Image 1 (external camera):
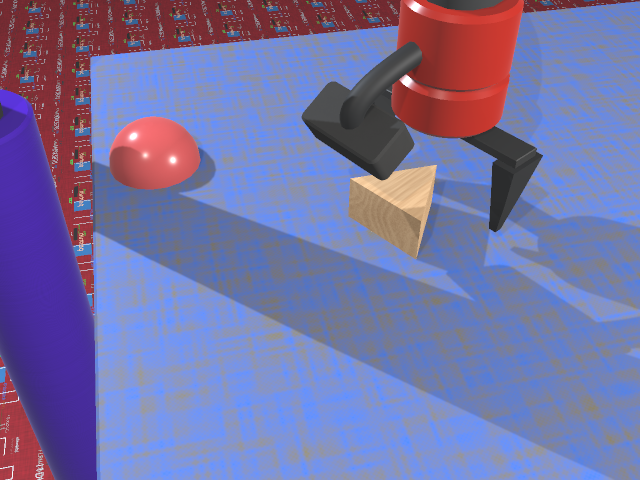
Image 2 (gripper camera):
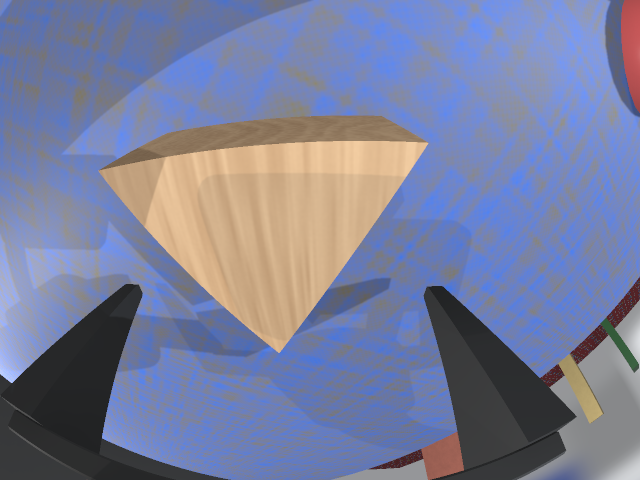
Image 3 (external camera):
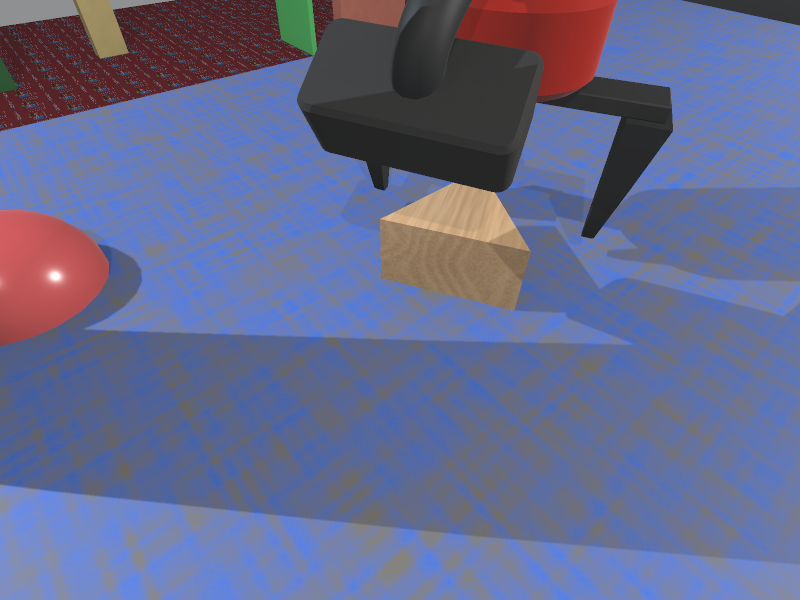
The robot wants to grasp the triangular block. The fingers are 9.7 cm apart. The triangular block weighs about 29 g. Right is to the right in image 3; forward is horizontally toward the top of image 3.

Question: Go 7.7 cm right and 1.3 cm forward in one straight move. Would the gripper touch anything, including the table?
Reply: No.
